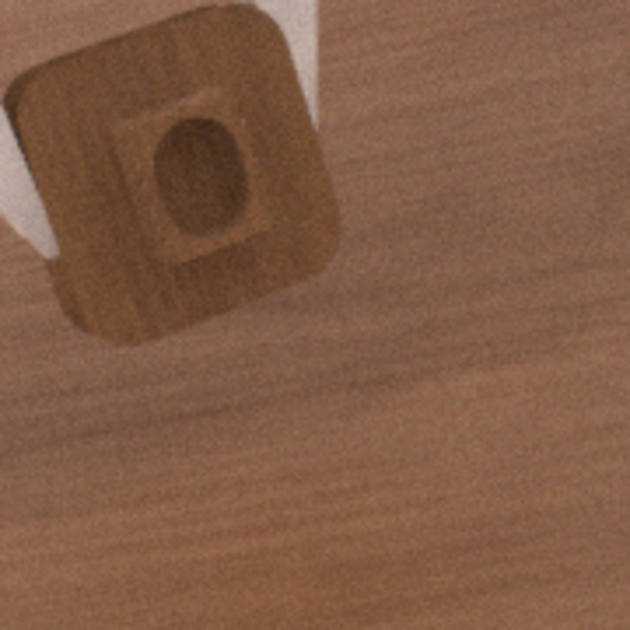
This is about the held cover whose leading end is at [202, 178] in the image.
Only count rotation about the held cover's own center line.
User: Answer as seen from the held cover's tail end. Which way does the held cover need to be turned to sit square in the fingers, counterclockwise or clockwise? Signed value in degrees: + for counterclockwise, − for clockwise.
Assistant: -5

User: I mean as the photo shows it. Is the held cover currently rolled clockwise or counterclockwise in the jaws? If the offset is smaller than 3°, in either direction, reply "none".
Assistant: Clockwise

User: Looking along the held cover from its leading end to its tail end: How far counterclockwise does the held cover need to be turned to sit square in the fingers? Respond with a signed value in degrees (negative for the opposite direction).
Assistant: 5

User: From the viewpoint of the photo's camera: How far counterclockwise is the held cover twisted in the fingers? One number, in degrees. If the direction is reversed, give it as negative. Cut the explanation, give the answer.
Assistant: -5
